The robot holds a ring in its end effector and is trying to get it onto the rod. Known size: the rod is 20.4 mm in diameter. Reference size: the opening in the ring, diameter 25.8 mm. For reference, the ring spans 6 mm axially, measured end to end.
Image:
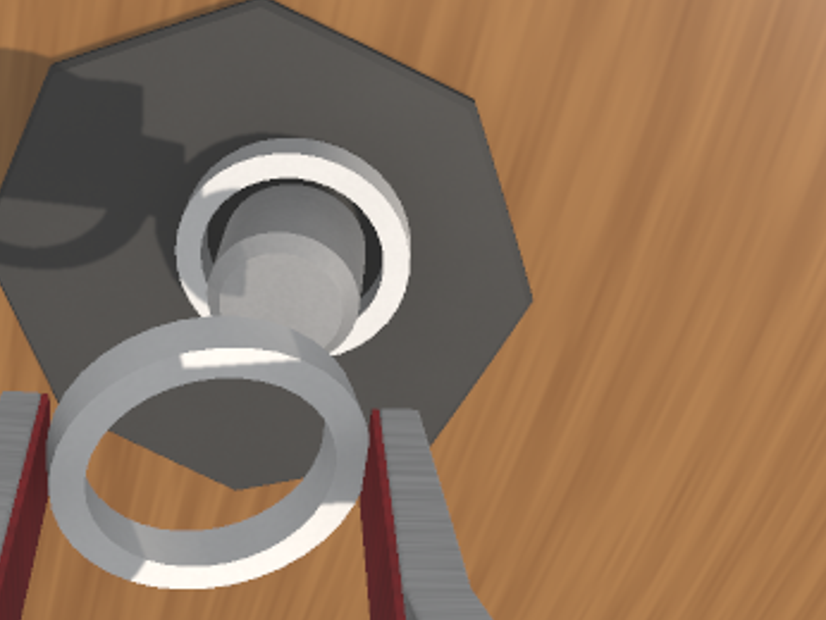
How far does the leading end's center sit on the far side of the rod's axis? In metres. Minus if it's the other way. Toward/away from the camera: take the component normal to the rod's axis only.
-0.0047
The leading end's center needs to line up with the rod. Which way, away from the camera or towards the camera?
away
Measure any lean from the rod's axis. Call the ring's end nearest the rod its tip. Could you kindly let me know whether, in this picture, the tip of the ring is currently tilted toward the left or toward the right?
The tip is tilted toward the left.
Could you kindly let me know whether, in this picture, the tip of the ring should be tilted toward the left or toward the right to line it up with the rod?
The tip should be tilted toward the right.
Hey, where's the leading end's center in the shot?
[203, 443]
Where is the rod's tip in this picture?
[280, 308]
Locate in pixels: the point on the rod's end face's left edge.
[220, 292]
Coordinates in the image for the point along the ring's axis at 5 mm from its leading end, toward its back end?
[211, 474]
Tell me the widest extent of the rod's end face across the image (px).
124
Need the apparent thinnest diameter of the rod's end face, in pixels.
105
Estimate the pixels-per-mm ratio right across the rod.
7.6
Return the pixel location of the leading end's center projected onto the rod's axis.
[236, 487]
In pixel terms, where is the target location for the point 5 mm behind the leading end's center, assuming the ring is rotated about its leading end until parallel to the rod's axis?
[194, 472]
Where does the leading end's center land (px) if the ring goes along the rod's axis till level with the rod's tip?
[254, 269]
